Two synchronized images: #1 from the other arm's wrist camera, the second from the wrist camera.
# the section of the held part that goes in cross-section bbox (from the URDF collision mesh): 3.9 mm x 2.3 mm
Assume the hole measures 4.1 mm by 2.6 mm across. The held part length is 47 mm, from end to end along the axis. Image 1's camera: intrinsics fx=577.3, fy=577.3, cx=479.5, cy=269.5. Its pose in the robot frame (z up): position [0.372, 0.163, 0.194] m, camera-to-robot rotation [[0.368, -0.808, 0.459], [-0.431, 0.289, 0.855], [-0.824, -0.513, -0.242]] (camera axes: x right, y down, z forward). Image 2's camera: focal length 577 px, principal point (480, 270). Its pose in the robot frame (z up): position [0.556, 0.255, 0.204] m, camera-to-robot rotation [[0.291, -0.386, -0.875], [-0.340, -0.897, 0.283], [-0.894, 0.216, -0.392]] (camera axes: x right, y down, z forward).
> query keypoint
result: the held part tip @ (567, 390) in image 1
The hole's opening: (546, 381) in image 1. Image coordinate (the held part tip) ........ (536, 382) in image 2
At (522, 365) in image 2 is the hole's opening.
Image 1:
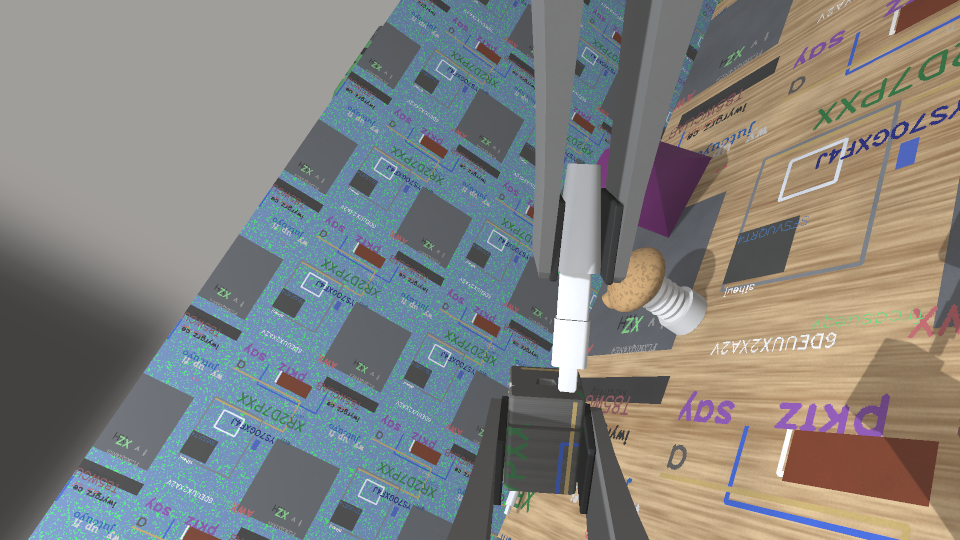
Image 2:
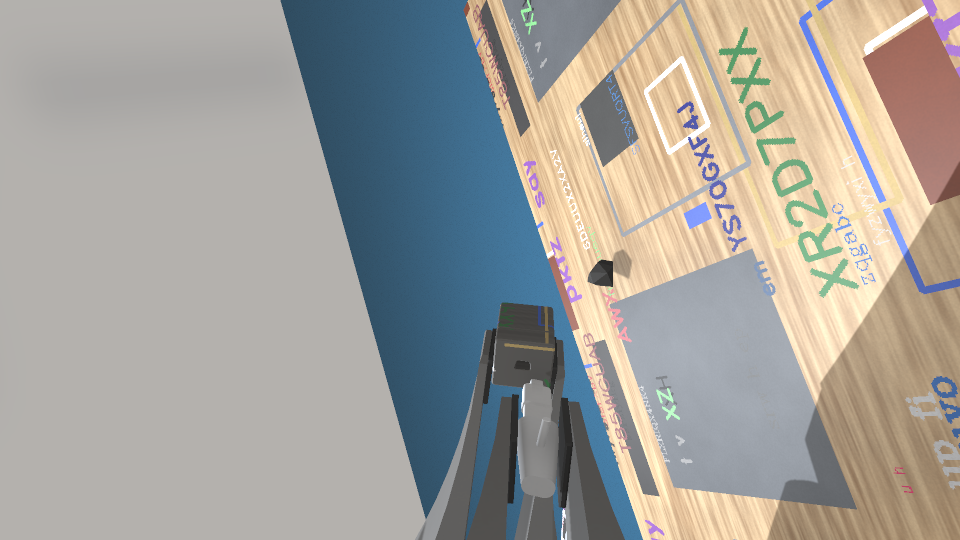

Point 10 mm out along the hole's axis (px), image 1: (549, 340)
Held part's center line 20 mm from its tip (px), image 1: (574, 297)
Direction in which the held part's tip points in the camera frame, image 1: [-0.05, 0.98, 0.17]
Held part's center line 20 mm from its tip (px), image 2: (537, 418)
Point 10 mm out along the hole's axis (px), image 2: (521, 386)
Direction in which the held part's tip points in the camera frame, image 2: [0.09, -0.23, 0.97]
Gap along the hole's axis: 1 mm
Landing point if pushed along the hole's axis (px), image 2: (536, 381)
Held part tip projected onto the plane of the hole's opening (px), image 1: (566, 393)
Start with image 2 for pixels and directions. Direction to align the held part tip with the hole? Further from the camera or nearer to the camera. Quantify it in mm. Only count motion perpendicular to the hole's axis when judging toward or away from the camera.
5 mm nearer
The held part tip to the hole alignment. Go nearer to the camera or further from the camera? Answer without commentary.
Nearer
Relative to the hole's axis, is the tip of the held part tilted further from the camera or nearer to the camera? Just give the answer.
Further
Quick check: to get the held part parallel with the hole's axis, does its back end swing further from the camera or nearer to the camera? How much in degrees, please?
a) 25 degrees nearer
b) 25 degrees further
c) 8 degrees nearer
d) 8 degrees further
d
